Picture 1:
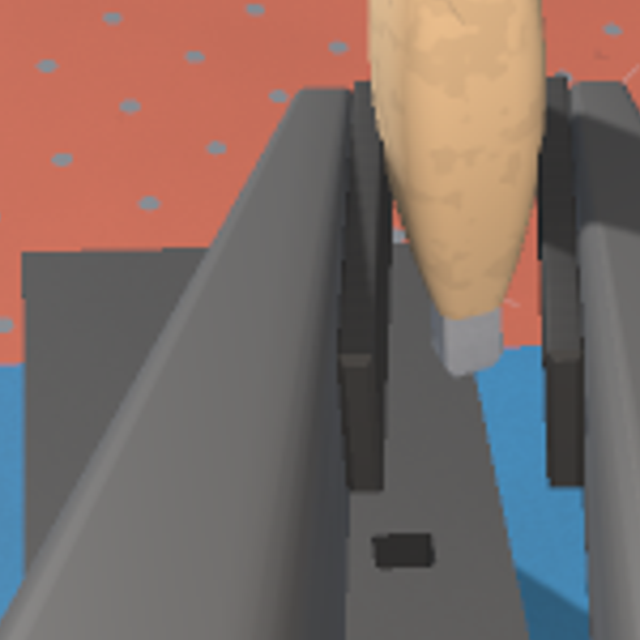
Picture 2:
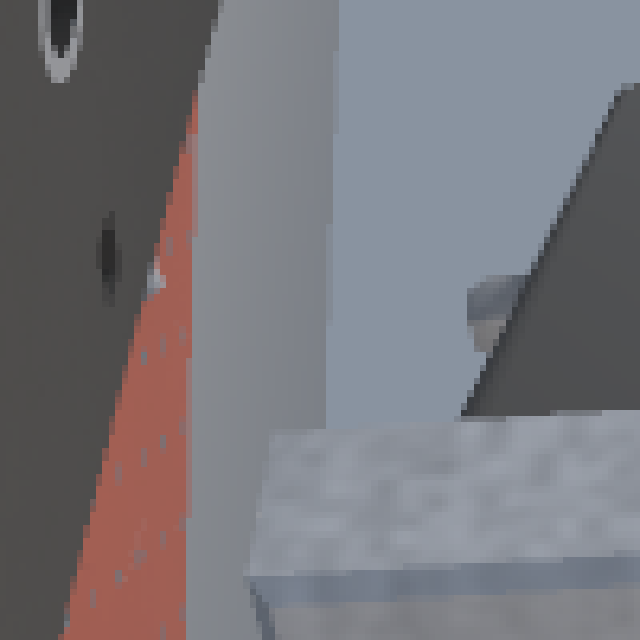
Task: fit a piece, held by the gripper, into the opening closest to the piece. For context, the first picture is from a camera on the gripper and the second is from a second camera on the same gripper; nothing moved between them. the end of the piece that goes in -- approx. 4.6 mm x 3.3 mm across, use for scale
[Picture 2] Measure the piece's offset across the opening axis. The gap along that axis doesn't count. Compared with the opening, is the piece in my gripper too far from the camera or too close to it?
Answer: It's too far from the camera.
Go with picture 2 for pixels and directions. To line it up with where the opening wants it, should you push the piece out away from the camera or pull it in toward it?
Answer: Pull in
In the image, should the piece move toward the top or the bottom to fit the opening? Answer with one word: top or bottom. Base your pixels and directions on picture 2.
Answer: top
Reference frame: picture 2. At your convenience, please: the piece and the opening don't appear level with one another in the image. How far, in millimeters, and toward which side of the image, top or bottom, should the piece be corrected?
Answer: Toward the top, 2.5 mm
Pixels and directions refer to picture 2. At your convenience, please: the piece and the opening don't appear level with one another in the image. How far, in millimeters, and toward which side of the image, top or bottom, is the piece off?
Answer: Toward the bottom, 2.5 mm
